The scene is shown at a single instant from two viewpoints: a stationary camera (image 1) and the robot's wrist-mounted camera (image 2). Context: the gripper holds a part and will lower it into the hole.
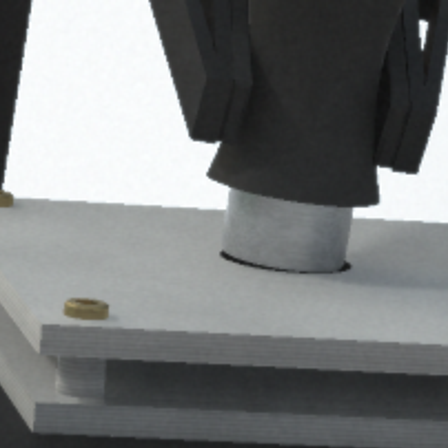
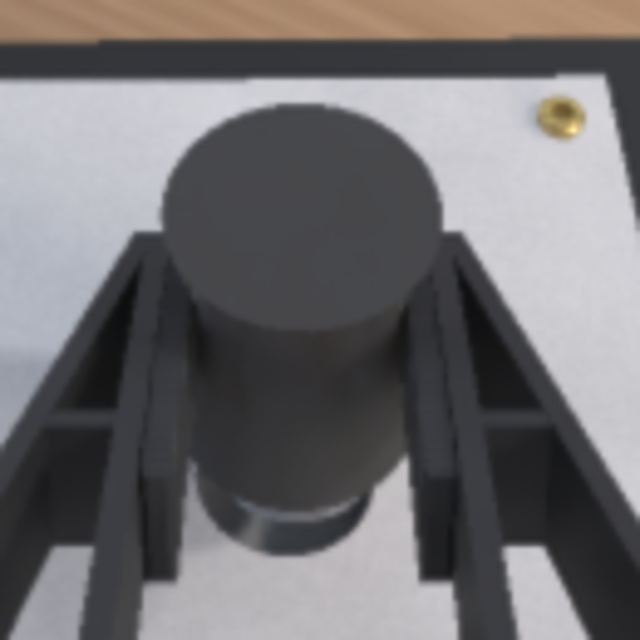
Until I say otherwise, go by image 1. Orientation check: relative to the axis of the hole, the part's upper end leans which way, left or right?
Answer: right
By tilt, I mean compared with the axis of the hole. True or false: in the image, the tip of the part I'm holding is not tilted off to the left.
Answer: False
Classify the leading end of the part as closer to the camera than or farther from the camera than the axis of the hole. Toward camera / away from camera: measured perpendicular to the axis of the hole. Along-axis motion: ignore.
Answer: closer
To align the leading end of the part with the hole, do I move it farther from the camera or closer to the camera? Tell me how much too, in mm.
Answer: farther, 2.2 mm
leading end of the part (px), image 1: (281, 258)
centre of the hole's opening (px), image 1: (285, 260)
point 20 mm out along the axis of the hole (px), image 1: (303, 83)
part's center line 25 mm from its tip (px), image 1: (317, 38)
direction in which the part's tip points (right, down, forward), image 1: [-0.16, 0.94, 0.30]
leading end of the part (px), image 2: (295, 452)
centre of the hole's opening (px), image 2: (285, 476)
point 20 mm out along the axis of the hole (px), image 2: (304, 352)
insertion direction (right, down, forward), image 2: [-0.08, 0.63, 0.77]
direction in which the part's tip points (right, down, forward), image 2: [-0.02, 0.64, 0.77]
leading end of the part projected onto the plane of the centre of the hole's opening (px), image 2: (294, 455)
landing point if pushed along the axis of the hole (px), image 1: (281, 263)
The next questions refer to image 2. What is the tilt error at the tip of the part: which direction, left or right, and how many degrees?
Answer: Right, 4°
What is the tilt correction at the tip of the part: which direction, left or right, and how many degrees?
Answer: Left, 4°
